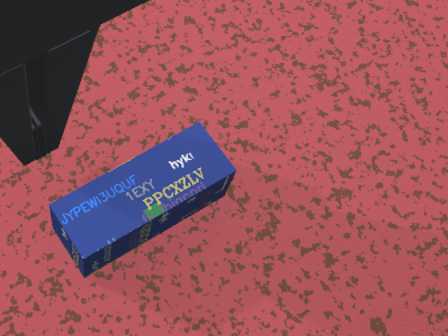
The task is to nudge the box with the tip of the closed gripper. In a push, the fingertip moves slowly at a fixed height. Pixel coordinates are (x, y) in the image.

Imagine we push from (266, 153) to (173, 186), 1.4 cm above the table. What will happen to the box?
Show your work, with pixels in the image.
In the image, it goes mostly left.
The center of mass is at (141, 200).
The push's line passes through the center of mass.
Pushing left, through the center of mass, slides it with almost no turn.
Answer: It slides along with almost no turn.
